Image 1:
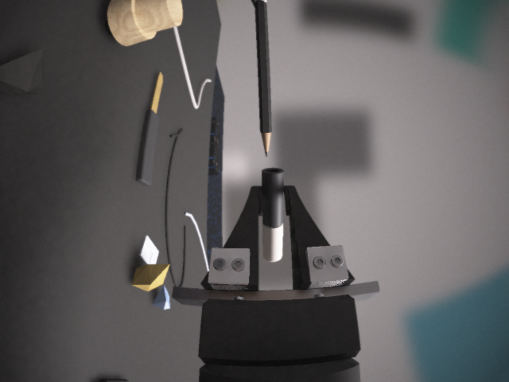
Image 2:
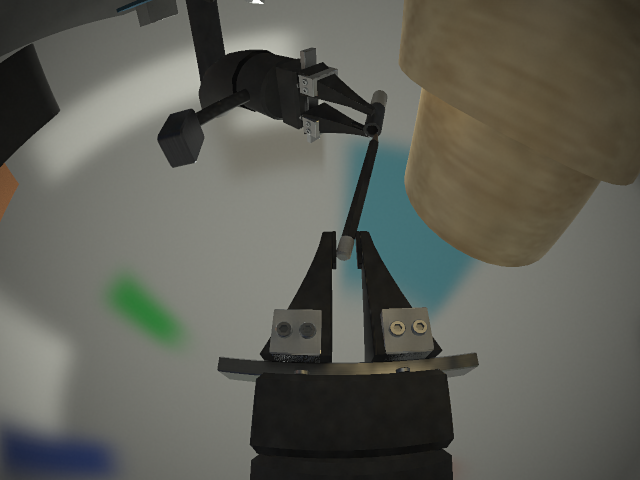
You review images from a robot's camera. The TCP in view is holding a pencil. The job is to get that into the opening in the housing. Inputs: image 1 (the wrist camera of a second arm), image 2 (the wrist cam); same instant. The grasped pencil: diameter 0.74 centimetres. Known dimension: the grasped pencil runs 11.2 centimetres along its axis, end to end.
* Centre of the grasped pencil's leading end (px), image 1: (266, 157)
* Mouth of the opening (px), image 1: (272, 170)
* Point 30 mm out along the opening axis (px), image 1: (272, 121)
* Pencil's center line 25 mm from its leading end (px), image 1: (265, 117)
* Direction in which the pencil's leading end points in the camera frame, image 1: [0.04, 0.93, 0.36]
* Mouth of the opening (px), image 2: (372, 130)
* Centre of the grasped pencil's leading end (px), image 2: (377, 132)
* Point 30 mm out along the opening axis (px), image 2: (367, 152)
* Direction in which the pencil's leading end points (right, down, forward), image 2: [0.28, -0.78, 0.55]
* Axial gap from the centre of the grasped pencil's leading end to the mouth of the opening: 0.0074 m
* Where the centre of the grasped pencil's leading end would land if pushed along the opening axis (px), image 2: (378, 127)
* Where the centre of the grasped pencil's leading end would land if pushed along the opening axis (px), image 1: (266, 168)

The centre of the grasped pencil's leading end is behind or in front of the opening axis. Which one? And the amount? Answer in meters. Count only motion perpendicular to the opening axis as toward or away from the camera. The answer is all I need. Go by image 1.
0.0039 m behind

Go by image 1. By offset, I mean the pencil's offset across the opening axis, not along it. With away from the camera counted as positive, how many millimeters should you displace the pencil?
-3.9 mm

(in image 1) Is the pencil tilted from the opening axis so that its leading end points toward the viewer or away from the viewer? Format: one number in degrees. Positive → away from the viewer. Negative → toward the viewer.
+1.4

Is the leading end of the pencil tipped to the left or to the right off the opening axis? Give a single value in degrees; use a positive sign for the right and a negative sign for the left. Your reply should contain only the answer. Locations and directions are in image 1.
+0.5
